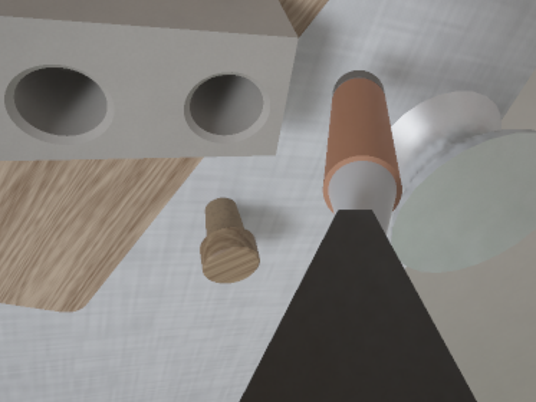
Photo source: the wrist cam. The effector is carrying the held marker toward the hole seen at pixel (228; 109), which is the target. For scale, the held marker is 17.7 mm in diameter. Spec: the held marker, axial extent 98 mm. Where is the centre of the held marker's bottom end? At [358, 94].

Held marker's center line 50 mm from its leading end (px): [361, 160]
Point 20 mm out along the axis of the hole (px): [237, 147]
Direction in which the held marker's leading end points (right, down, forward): [0.04, -0.47, 0.88]
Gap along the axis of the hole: 5.5 mm
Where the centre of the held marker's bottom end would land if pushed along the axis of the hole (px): [353, 85]
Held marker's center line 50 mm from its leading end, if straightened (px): [420, 195]
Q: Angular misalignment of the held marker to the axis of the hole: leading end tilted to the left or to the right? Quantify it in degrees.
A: Right, 13°
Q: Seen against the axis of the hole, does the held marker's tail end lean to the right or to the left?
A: Left
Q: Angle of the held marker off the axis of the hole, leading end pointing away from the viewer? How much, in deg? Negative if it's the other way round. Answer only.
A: +21
